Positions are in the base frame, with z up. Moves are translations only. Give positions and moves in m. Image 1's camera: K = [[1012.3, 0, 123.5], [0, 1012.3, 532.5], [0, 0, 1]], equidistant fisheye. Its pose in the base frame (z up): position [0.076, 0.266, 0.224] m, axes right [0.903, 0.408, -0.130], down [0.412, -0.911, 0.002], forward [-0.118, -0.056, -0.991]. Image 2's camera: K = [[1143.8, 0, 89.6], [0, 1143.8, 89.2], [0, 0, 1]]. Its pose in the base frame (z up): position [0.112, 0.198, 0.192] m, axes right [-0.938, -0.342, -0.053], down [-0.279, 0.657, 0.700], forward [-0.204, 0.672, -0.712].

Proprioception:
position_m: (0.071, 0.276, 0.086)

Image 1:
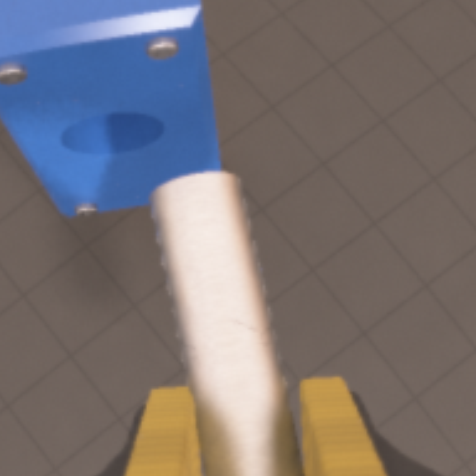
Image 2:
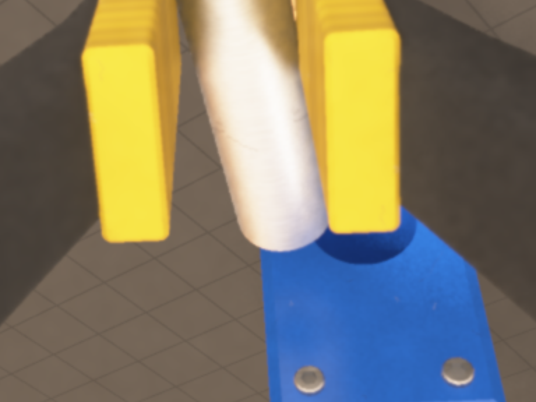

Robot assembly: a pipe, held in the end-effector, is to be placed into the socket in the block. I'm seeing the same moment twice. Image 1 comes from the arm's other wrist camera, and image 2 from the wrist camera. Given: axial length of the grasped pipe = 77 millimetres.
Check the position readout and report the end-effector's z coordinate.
0.086 m
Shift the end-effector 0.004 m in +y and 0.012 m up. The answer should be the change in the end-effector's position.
(0.000, 0.004, 0.012)
